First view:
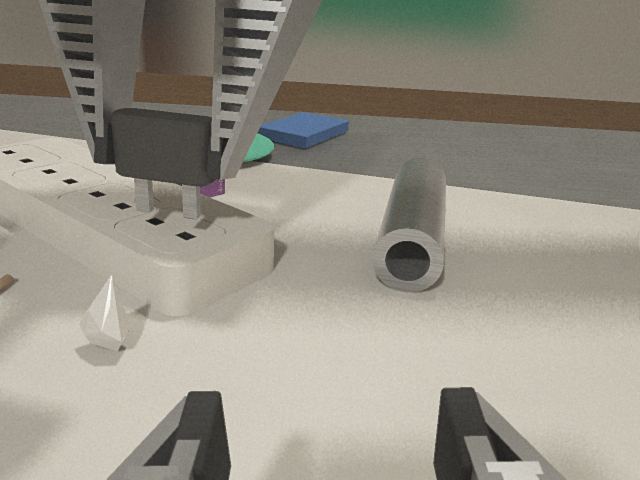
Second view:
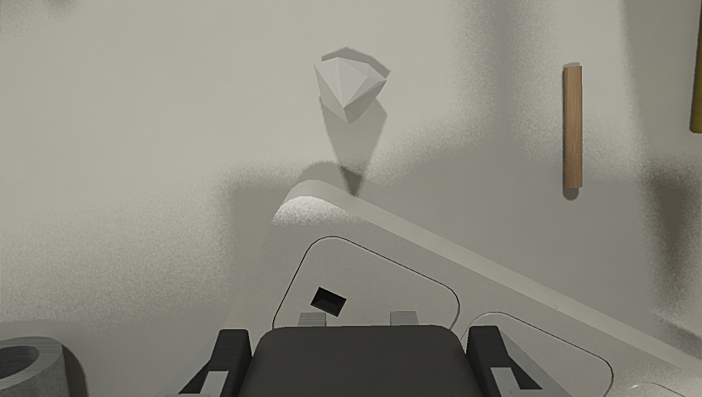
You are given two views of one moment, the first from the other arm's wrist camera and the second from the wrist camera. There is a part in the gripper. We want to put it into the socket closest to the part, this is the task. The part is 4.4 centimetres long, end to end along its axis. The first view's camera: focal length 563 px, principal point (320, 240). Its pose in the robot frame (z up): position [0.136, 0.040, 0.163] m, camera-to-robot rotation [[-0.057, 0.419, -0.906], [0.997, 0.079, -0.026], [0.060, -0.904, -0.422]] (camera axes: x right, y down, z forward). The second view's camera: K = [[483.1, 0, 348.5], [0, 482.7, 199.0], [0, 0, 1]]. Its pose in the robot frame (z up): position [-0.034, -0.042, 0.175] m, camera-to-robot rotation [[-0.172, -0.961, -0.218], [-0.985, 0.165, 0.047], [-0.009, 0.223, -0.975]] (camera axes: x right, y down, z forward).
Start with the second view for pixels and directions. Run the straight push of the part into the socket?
No. Twist the part 27.0 deg clockwise, as seen from its rear end. Shift the part 1.9 mm right and 4.8 mm to the far side. Then push it straight in.
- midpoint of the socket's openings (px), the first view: (170, 228)
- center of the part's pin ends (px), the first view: (168, 214)
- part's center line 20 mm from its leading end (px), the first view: (166, 170)
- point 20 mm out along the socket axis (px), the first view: (167, 186)
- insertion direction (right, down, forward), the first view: [-0.06, 0.90, 0.42]
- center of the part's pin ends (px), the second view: (358, 318)
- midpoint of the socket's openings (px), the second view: (365, 318)
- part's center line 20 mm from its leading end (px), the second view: (358, 363)
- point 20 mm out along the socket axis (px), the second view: (367, 359)
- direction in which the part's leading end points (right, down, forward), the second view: [0.01, -0.23, 0.97]
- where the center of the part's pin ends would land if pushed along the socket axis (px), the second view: (357, 302)
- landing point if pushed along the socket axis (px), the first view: (169, 233)
